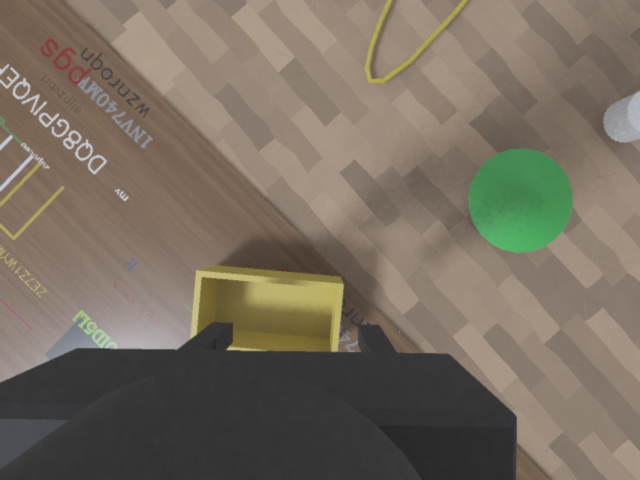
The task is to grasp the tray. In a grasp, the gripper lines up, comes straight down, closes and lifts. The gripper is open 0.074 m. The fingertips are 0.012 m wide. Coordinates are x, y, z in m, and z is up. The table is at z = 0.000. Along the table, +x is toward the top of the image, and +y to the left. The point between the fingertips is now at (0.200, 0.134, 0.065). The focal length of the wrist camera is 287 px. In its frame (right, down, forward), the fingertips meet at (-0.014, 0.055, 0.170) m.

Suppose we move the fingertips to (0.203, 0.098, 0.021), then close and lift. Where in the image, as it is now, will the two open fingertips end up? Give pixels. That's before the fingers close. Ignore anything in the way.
(300, 308) and (399, 310)

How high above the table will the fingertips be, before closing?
0.021 m

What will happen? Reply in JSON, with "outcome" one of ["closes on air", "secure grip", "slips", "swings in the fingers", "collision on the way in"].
{"outcome": "secure grip"}
